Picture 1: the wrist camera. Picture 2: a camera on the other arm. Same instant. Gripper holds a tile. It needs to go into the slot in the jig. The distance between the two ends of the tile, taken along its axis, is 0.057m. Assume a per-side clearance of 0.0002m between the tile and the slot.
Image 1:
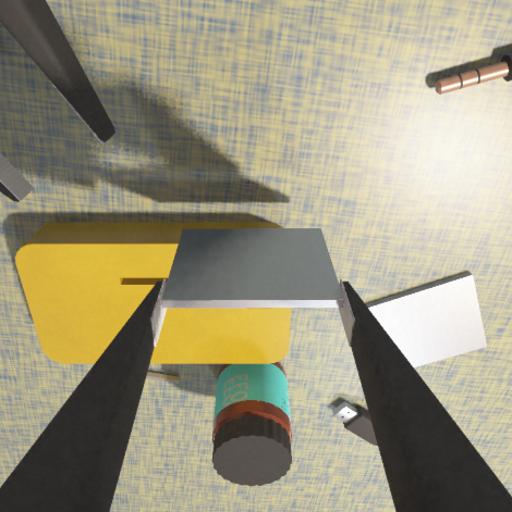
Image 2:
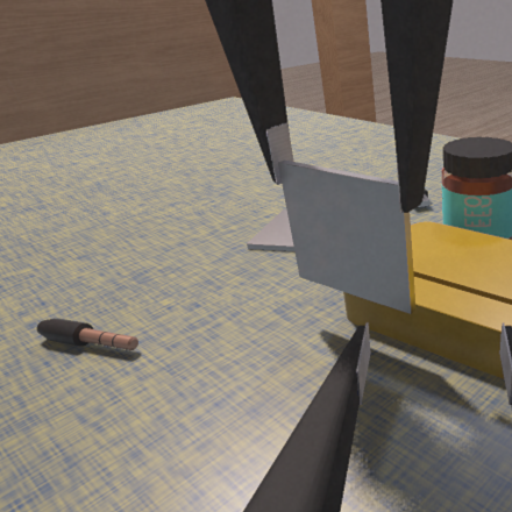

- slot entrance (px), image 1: (184, 281)
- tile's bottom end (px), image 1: (251, 231)
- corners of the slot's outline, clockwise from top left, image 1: (119, 277), (249, 277), (249, 284), (120, 284)
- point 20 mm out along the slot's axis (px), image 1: (179, 305)
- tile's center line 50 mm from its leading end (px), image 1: (252, 292)
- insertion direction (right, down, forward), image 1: [0.00, -0.48, 0.88]
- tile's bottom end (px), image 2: (354, 292)
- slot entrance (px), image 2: (450, 284)
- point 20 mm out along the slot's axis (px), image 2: (449, 245)
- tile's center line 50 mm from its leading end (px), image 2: (340, 188)
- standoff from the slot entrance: 0.4 mm
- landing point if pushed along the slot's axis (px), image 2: (354, 293)
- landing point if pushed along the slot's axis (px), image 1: (251, 231)
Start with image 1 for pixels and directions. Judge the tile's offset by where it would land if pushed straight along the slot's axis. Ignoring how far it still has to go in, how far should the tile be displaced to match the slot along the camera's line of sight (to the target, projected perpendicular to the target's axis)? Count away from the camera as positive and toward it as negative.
+33.4 mm
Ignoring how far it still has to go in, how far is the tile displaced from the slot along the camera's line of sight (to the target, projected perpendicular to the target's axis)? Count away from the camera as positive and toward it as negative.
-33.4 mm
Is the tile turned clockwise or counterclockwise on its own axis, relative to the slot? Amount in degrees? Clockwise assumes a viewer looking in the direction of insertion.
0.0°
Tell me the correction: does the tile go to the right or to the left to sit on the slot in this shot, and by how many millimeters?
To the left, 29.1 millimeters
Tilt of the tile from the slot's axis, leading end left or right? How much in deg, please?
left, 0.4°
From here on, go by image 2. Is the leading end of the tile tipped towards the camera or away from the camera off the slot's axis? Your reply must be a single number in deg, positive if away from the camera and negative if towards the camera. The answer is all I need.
-0.3
